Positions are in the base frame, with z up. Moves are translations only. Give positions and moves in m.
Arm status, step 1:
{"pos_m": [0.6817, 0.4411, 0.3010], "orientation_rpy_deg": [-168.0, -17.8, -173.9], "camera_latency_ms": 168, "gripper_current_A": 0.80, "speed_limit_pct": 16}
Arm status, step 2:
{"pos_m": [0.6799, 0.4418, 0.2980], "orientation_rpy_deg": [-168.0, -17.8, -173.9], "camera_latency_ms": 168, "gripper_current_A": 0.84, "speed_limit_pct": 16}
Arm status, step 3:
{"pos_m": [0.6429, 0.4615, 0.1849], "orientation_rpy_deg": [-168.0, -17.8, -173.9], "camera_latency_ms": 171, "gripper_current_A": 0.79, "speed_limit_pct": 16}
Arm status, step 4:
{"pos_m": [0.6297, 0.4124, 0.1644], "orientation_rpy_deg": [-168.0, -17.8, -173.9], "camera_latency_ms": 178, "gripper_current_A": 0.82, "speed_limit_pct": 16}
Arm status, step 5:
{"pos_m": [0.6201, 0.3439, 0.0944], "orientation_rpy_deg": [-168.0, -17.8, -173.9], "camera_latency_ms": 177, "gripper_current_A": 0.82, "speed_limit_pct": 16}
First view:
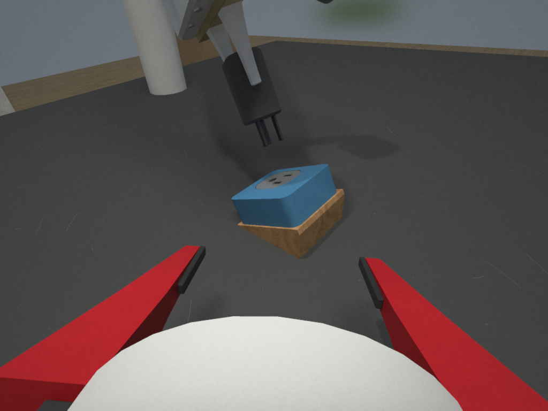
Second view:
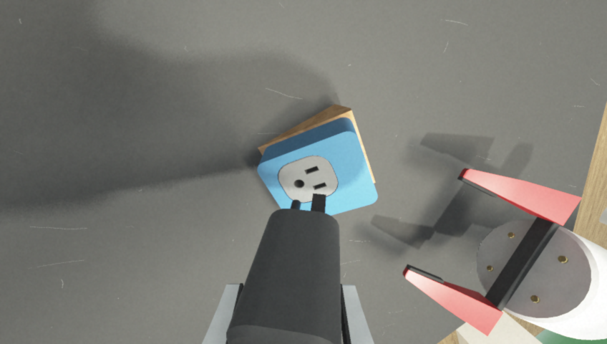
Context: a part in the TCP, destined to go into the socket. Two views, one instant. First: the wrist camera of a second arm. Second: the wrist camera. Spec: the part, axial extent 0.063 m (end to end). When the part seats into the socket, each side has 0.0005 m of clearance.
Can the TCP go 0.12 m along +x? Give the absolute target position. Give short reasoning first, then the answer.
Now at [0.6201, 0.3439, 0.0944]
Move by [0.1200, 0.0000, 0.0000]
x: 0.6201 + 0.1200 = 0.7401
y: 0.3439 + 0.0000 = 0.3439
z: 0.0944 + 0.0000 = 0.0944
Final answer: [0.7401, 0.3439, 0.0944]

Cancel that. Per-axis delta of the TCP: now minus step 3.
[-0.0228, -0.1176, -0.0905]
